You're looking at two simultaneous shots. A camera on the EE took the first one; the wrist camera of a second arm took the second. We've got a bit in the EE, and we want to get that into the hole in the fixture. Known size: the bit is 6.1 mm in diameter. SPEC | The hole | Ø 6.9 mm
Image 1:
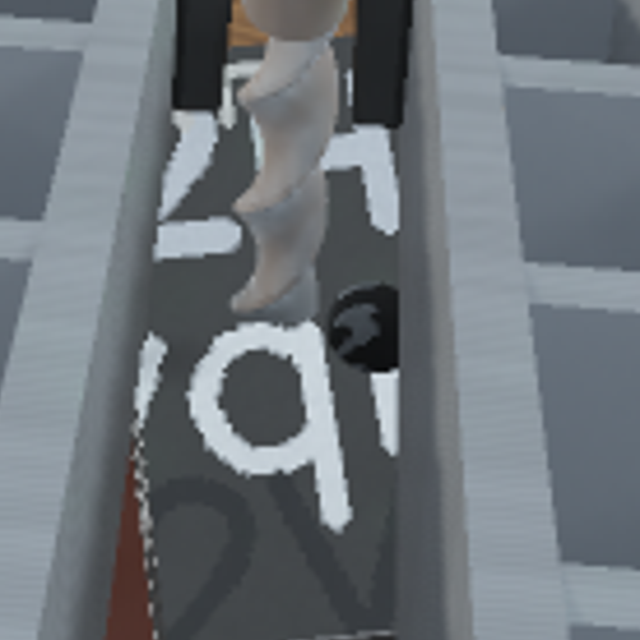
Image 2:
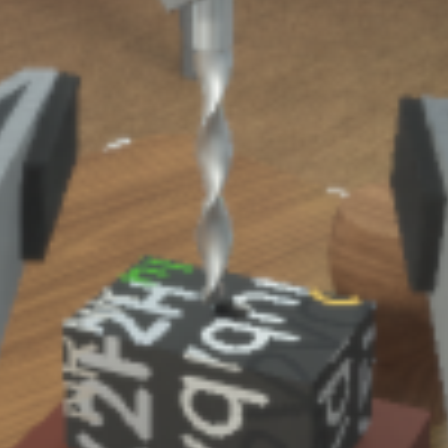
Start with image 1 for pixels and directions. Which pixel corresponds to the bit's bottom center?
[274, 305]
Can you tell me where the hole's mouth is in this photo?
[374, 327]
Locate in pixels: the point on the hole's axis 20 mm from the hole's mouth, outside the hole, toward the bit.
[394, 205]
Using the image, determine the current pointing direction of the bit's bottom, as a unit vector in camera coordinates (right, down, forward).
[0.02, 0.58, 0.81]
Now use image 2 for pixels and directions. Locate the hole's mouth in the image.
[231, 310]
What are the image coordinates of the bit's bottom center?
[213, 296]
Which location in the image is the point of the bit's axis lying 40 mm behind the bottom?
[212, 65]
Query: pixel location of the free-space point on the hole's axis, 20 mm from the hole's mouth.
[231, 202]
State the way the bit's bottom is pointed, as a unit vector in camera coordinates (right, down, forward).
[0.02, 0.95, 0.30]
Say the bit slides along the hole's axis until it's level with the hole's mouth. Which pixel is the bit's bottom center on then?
[213, 328]
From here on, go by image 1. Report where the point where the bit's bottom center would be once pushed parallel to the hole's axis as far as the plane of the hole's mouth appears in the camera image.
[271, 340]
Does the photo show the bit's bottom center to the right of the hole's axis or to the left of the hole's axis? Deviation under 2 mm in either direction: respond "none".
left
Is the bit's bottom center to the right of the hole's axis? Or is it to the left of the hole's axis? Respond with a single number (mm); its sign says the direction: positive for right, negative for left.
-7
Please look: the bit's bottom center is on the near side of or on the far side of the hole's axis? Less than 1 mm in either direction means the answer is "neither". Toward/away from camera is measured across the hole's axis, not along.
near side
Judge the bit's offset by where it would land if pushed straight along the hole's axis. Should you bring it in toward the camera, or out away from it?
Out away from it
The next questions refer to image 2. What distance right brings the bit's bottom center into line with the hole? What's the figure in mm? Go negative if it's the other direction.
3
